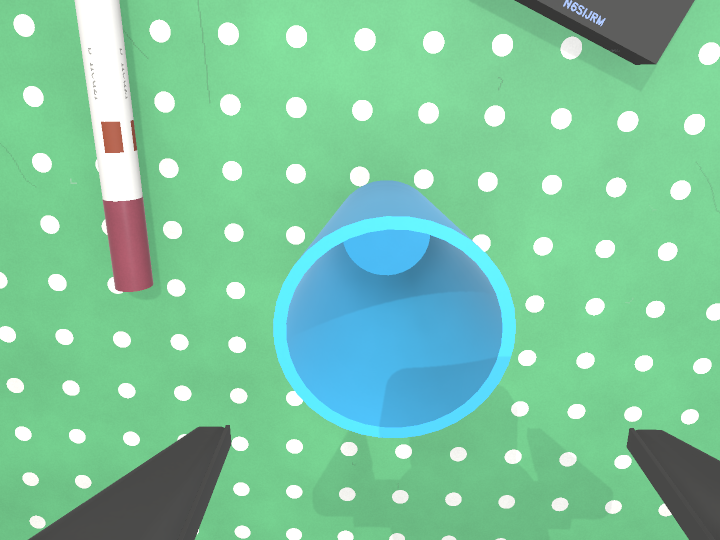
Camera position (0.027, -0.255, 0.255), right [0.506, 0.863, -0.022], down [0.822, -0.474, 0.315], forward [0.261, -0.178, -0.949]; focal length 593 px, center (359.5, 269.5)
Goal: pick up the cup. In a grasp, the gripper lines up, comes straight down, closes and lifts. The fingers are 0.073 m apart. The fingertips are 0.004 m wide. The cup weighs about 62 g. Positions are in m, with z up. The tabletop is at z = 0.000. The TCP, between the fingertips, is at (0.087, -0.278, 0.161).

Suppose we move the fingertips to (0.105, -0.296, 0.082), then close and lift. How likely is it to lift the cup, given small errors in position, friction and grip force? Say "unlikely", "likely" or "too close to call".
too close to call

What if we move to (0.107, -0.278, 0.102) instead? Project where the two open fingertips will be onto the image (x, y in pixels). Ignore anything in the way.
(316, 367) and (570, 368)

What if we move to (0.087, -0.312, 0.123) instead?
(156, 404) and (441, 406)

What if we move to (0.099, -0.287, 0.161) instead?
(226, 501) and (606, 505)

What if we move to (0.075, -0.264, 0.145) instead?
(270, 314) and (635, 316)

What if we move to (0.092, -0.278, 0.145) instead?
(260, 408) and (606, 411)

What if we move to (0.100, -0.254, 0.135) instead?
(374, 364) and (701, 365)

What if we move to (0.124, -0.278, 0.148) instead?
(337, 526) and (669, 530)
